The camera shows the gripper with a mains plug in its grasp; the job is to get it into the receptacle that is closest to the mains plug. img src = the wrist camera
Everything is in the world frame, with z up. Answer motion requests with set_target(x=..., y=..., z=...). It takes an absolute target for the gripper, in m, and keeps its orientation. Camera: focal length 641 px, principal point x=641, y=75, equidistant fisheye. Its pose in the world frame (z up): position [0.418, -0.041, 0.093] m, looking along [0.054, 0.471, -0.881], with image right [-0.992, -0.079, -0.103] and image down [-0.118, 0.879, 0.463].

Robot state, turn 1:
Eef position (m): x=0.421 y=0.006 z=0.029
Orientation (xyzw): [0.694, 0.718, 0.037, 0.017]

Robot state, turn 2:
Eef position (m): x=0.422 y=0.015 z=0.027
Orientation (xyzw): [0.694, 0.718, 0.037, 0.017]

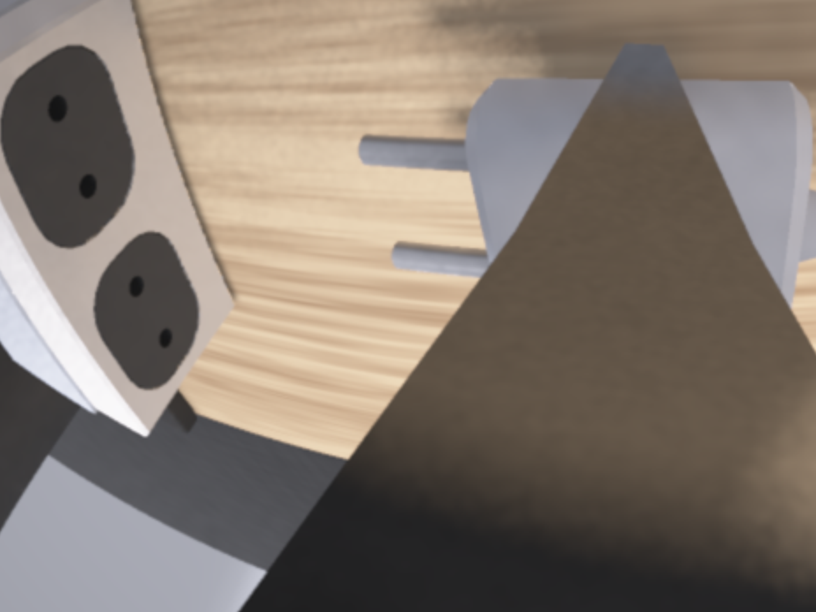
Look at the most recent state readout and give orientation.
[0.694, 0.718, 0.037, 0.017]

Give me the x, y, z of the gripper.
x=0.422 y=0.015 z=0.027

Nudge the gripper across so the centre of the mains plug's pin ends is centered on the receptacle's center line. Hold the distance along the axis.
set_target(x=0.422, y=0.021, z=0.027)

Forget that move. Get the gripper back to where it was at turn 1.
set_target(x=0.421, y=0.006, z=0.029)

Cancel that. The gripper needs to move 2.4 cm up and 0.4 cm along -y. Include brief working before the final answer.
Now at x=0.422 y=0.015 z=0.027
Move by x=0.000 y=-0.004 z=0.024
x: 0.422 + 0.000 = 0.422
y: 0.015 - 0.004 = 0.011
z: 0.027 + 0.024 = 0.051
Answer: set_target(x=0.422, y=0.011, z=0.051)
